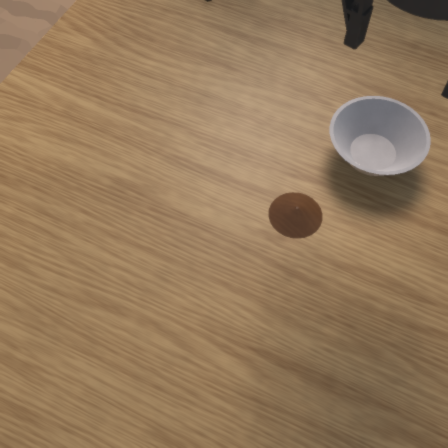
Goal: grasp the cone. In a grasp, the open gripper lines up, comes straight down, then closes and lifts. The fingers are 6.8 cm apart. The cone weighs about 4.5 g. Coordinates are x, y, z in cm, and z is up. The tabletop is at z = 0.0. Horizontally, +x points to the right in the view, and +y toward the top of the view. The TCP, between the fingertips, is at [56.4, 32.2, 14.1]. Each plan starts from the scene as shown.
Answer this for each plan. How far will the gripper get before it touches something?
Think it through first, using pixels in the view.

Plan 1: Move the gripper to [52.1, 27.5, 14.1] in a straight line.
Path of the gripper's tip: [401, 67] to [347, 117]
Height above the table: 14.1 cm to 14.1 cm
Nothing is in the way.
Answer: All the way

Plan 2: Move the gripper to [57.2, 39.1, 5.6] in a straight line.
Path of the gripper's tip: [401, 67] to [372, 80]
Height above the table: 14.1 cm to 5.6 cm
Nothing is in the way.
Answer: All the way
